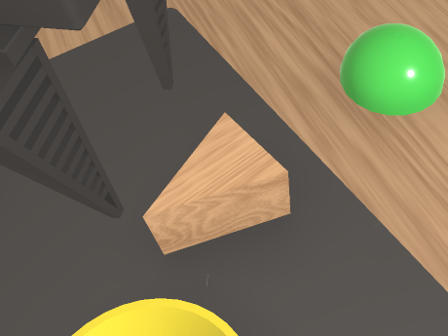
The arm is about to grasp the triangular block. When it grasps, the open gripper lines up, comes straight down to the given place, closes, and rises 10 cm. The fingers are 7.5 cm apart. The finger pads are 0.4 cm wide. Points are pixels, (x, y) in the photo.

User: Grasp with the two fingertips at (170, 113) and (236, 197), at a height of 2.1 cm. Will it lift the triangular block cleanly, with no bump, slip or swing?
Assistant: No
